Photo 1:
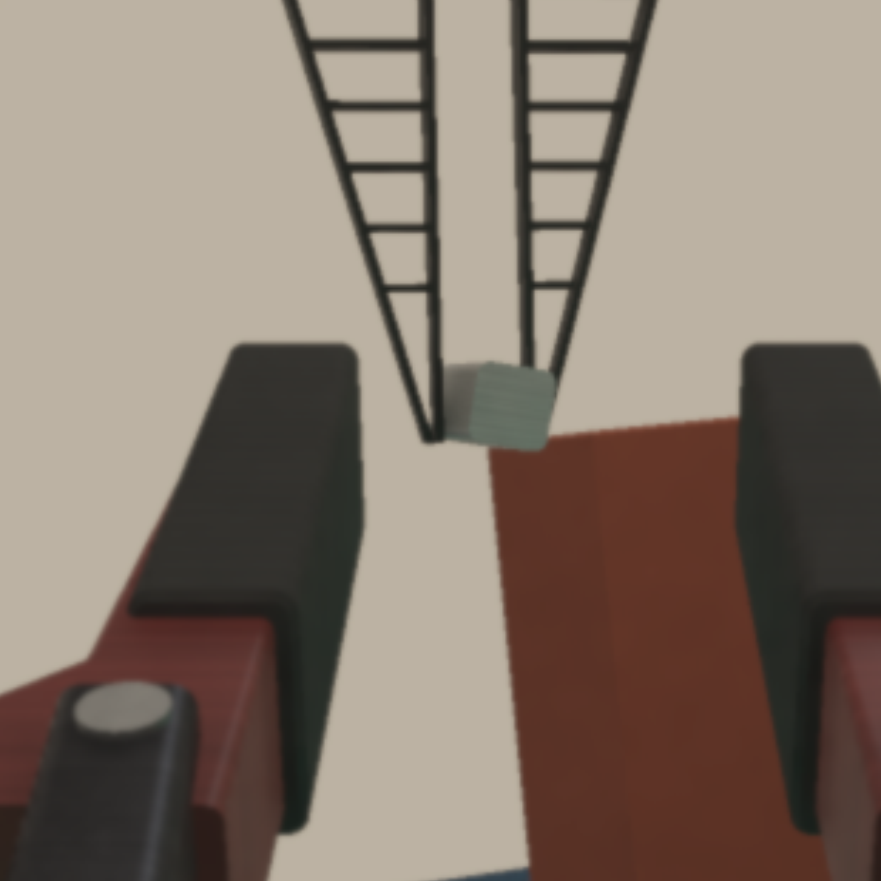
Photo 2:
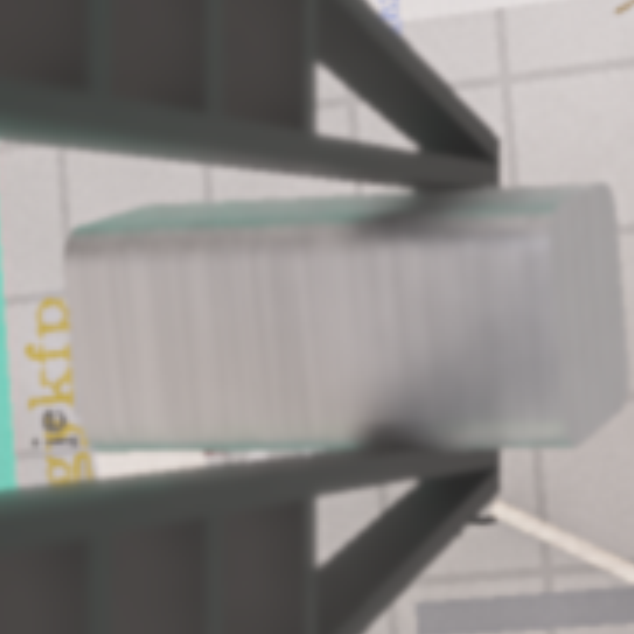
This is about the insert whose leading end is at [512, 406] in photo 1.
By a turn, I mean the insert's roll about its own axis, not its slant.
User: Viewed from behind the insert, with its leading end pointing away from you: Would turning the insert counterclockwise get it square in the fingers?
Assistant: No
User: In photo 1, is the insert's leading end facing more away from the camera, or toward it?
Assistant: Toward
